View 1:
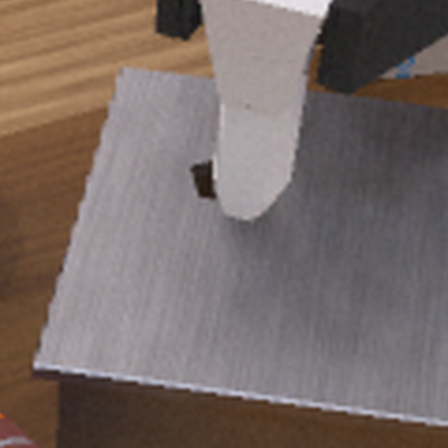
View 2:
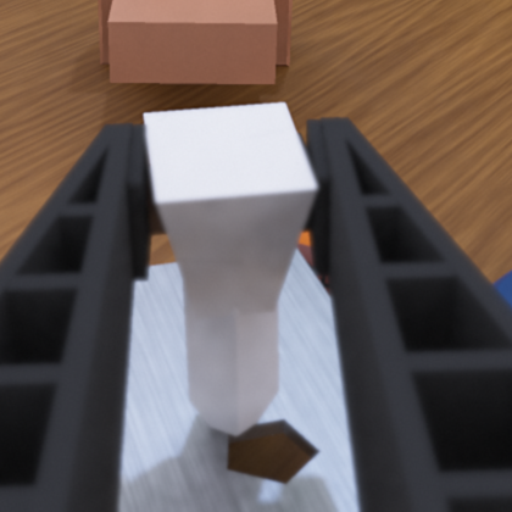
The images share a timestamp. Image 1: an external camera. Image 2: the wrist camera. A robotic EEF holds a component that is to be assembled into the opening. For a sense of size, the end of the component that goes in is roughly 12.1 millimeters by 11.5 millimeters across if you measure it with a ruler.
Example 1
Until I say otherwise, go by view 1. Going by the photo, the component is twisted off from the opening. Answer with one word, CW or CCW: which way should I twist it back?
CCW

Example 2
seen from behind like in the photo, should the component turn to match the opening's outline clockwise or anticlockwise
anticlockwise

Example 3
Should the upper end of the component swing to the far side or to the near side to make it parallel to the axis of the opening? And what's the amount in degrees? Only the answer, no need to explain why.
1.1° to the near side

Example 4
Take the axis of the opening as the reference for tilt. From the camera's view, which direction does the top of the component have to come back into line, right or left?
Left

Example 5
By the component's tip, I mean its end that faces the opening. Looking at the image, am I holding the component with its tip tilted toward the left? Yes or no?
Yes

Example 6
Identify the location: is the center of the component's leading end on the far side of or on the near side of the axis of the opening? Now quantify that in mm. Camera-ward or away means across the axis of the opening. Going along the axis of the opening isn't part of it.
7 mm to the near side

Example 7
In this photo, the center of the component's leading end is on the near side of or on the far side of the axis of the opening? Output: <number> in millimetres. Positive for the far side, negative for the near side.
-7

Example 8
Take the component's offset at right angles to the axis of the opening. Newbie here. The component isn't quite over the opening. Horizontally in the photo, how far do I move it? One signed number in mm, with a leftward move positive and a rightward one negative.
+2 mm

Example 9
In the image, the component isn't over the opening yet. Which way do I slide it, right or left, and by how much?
Left, 2 mm
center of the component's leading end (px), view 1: [243, 208]
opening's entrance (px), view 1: [230, 179]
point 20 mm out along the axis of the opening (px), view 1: [239, 70]
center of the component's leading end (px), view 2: [233, 419]
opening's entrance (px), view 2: [269, 450]
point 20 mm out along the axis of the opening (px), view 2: [274, 326]
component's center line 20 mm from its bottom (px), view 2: [229, 300]
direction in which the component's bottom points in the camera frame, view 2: [0.02, 0.86, 0.50]
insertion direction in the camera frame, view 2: [-0.02, 0.88, 0.47]
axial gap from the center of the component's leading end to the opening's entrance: 0 mm
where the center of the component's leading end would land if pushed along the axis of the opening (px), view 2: [233, 420]
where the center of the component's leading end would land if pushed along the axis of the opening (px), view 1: [242, 209]

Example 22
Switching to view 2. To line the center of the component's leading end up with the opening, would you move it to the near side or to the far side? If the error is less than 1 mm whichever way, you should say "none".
near side

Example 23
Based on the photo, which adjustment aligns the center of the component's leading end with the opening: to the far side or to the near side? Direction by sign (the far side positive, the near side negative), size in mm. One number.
-6
